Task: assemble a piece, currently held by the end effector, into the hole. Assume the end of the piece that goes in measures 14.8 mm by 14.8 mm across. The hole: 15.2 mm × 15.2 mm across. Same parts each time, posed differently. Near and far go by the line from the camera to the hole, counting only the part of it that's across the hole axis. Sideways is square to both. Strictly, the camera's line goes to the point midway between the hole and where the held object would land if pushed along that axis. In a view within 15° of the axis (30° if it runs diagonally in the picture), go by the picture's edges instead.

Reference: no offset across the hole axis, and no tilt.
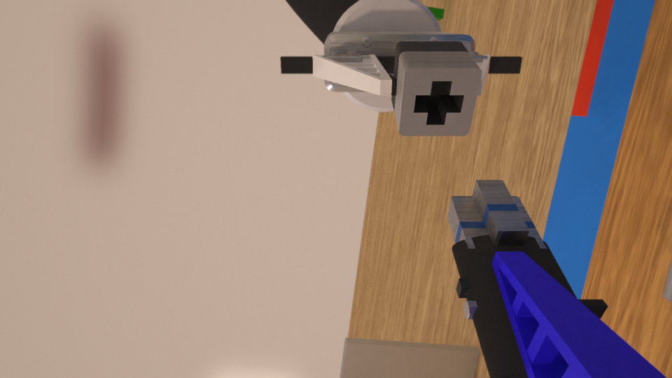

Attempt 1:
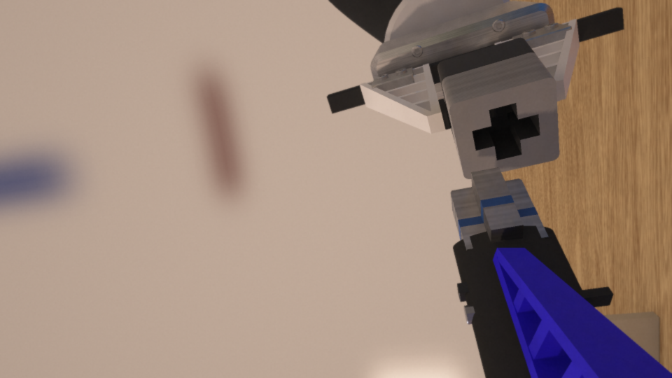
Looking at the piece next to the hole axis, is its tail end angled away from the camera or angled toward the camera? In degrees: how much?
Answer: away, 5 degrees
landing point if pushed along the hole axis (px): (470, 148)
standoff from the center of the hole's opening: 18 mm

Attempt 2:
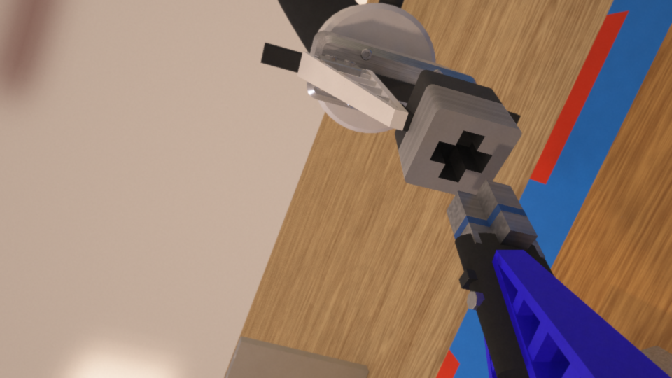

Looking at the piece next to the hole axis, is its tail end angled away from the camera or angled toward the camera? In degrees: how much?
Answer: 0 degrees
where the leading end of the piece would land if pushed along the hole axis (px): (460, 157)
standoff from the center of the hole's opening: 20 mm

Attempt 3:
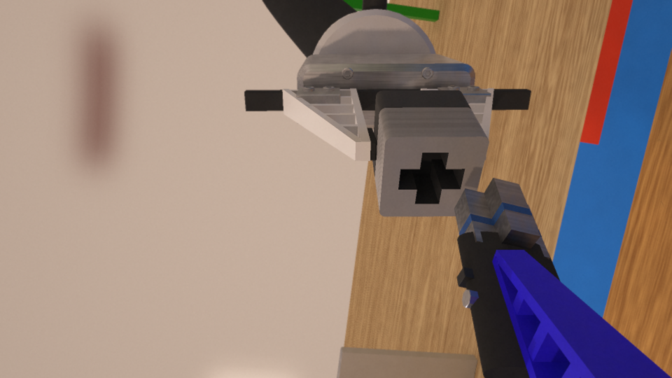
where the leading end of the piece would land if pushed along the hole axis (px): (479, 180)
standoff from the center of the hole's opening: 9 mm

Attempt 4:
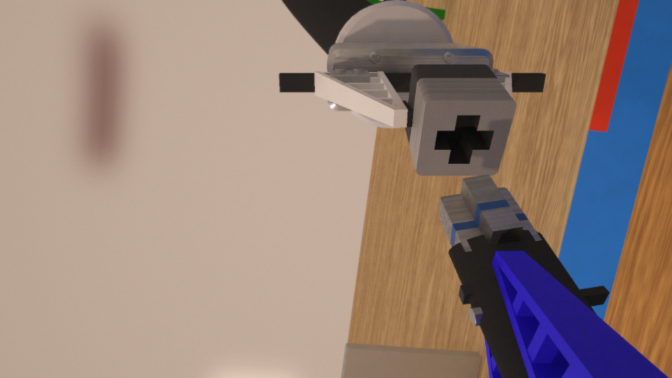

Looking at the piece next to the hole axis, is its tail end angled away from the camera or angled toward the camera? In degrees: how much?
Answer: away, 5 degrees
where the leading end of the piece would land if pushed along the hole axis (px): (447, 140)
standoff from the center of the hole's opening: 26 mm

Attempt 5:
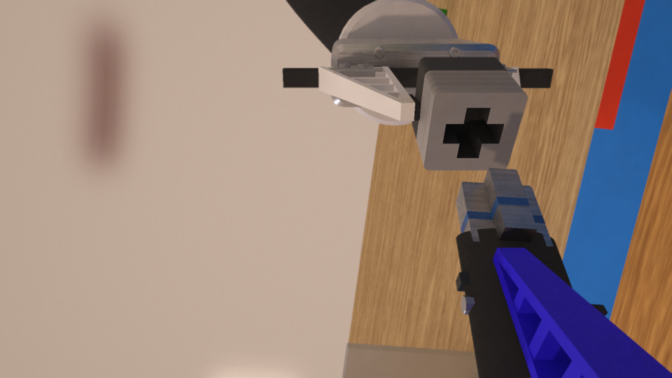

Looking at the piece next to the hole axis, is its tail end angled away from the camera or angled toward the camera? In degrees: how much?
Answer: away, 4 degrees
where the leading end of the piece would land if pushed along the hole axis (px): (465, 134)
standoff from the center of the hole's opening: 25 mm

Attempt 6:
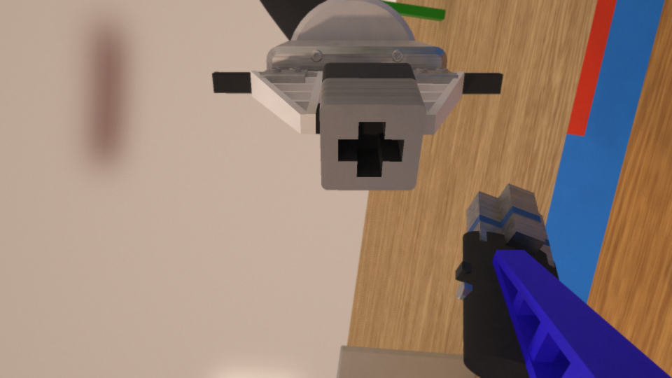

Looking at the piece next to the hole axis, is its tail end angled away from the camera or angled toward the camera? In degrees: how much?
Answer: toward, 6 degrees
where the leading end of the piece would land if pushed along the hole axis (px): (488, 180)
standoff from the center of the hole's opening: 12 mm

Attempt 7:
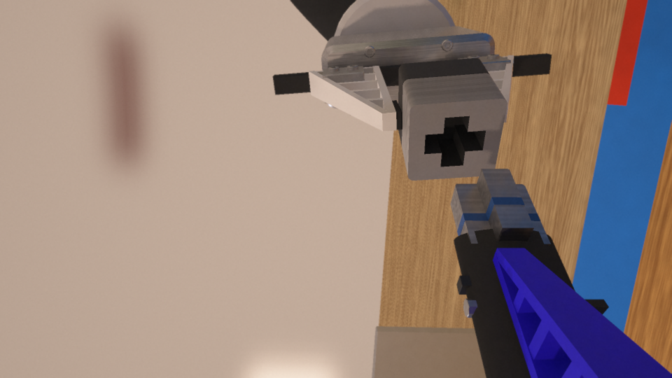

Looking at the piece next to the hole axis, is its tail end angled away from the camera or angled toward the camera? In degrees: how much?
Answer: away, 4 degrees
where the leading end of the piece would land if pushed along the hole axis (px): (464, 139)
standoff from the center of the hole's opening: 21 mm
